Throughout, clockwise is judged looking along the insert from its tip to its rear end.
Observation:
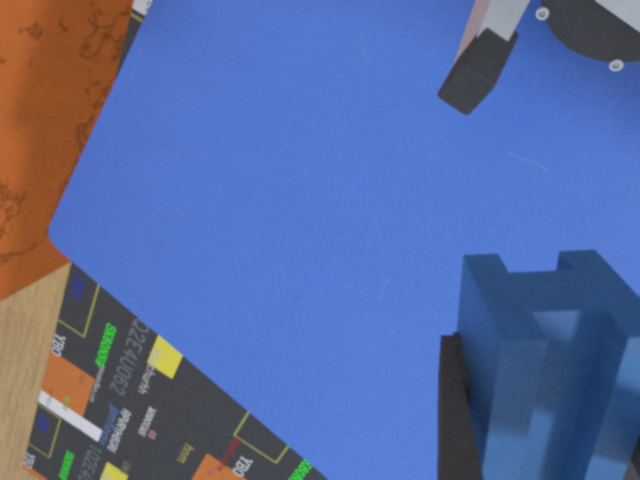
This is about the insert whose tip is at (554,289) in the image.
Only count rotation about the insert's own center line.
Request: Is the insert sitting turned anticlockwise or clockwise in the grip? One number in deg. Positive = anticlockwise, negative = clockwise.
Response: 4
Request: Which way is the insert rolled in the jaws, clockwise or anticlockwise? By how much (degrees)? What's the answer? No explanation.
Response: anticlockwise, 4 degrees
